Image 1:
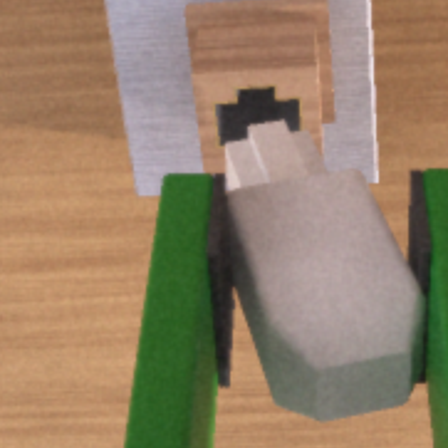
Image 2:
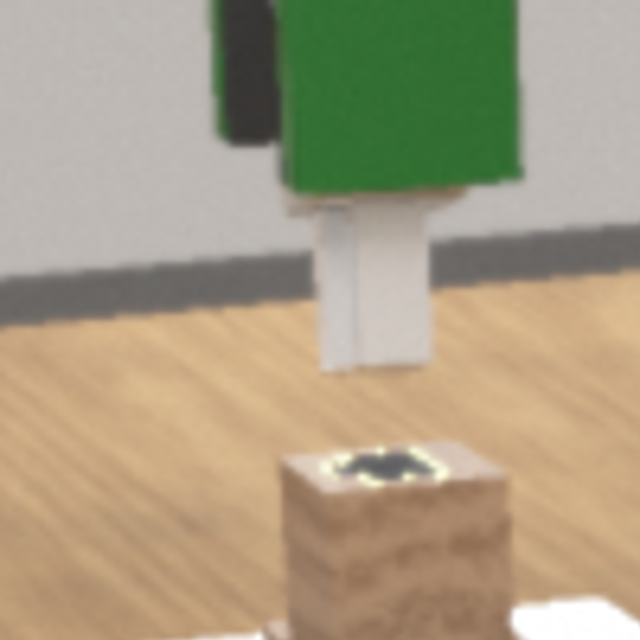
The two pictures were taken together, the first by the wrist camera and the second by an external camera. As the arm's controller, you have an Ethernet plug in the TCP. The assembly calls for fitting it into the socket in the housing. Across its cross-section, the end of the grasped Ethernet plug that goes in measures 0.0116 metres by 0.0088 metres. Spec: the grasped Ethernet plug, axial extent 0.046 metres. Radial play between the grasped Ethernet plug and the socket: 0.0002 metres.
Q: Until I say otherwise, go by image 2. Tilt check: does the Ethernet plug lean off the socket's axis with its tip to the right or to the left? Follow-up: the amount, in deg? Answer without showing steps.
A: 0°
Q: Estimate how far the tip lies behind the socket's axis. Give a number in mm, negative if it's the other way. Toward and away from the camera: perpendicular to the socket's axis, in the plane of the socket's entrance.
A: 1.4
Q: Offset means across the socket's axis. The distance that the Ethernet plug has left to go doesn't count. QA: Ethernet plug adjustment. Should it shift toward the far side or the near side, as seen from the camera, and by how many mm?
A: Near side, 1.4 mm
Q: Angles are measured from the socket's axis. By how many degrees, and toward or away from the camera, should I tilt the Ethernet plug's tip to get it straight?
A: 15 degrees, away from the camera.
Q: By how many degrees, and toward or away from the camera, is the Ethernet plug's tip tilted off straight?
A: 15 degrees, toward the camera.
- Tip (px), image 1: (267, 155)
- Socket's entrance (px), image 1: (258, 122)
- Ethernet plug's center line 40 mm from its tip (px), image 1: (348, 351)
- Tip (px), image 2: (384, 370)
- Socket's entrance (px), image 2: (392, 466)
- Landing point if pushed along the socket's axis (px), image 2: (389, 463)
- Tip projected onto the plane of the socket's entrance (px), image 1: (268, 122)
